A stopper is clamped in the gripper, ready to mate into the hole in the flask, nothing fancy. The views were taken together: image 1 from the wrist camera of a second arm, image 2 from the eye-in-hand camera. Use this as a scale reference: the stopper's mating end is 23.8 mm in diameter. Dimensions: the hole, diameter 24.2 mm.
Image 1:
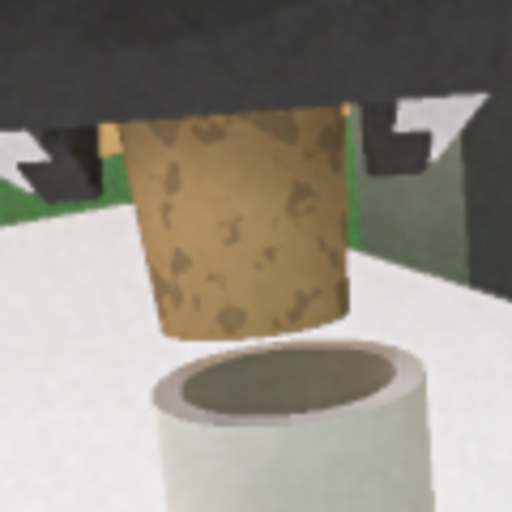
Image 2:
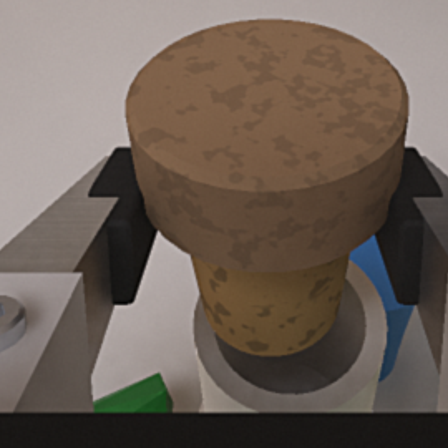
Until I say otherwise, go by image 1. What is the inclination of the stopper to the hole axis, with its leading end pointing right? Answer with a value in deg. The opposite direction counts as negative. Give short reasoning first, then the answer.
Leading end at (255, 320)
20 mm back along its center line: (233, 136)
If it were straight, that would be at (235, 138)
The difference has a component of 1.7 px left
At about 9.46 px/mm, that's 1.7 / 9.46 = 0.2 mm
Its upper end leans asin(0.2 / 20) = 1° that way, so its leading end points right
Answer: 1

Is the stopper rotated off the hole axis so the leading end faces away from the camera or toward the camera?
toward

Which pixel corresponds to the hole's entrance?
(288, 379)

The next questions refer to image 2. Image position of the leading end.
(271, 294)

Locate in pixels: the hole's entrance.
(289, 318)

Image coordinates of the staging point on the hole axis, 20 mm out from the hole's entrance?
(292, 242)

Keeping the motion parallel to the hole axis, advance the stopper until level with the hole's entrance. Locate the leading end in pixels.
(271, 319)

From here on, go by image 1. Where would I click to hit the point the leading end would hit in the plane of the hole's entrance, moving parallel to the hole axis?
(262, 382)

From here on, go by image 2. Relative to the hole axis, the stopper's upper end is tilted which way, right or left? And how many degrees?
1 deg left

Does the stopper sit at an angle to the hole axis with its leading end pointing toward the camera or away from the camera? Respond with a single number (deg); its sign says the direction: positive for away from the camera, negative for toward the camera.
-5

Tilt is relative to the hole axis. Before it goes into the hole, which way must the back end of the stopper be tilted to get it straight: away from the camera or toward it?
The back end must be tilted 5° toward the camera.
